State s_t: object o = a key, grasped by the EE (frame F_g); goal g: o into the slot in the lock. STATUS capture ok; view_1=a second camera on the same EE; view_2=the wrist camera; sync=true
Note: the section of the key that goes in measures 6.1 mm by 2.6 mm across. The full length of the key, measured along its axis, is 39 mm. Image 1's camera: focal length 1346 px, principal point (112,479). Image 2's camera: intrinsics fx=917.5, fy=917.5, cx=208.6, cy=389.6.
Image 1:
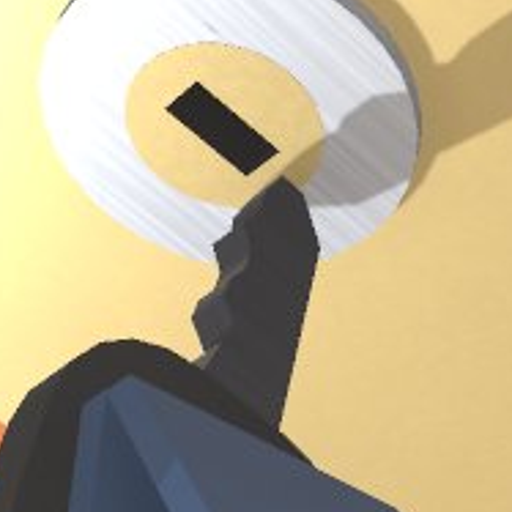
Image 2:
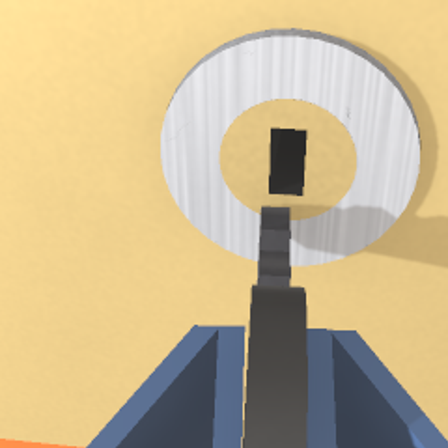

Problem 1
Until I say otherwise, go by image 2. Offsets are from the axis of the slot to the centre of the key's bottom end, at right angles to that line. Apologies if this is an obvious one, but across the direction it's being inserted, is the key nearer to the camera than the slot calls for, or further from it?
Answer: further

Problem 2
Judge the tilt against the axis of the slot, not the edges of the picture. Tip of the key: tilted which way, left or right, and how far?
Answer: 5° to the left

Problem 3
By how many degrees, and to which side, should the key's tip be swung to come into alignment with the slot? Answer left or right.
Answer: 5 degrees, right

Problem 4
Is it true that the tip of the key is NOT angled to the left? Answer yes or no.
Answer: no
